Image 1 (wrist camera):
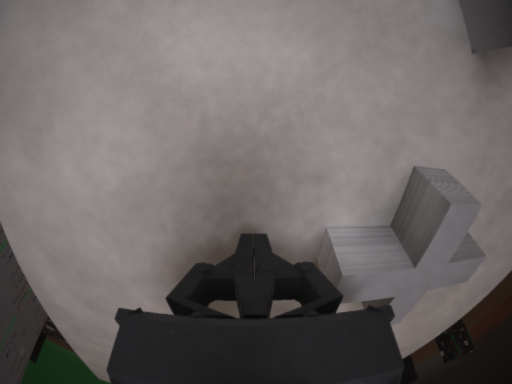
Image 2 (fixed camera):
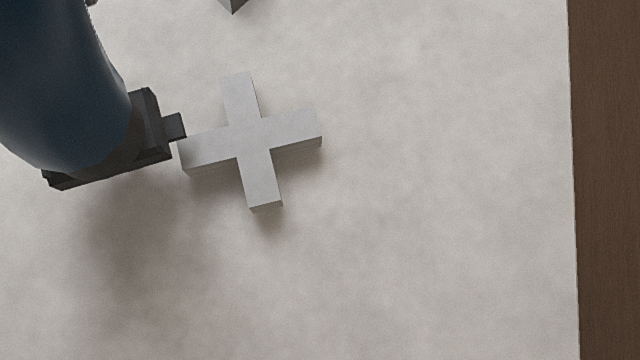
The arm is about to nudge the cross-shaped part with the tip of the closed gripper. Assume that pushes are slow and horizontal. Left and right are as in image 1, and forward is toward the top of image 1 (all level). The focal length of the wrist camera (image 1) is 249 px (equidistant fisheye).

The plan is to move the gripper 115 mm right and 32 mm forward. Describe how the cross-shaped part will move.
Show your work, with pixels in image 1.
The push goes from (253, 246) to (465, 188).
In image 1, it goes mostly right.
The center of mass is at (409, 259). Projected to the push's height, it's at (407, 254).
The push's line passes above the center of mass.
Pushing right, above the center of mass, turns it clockwise.
Answer: It slides, and turns clockwise by about 60° (seen from above).
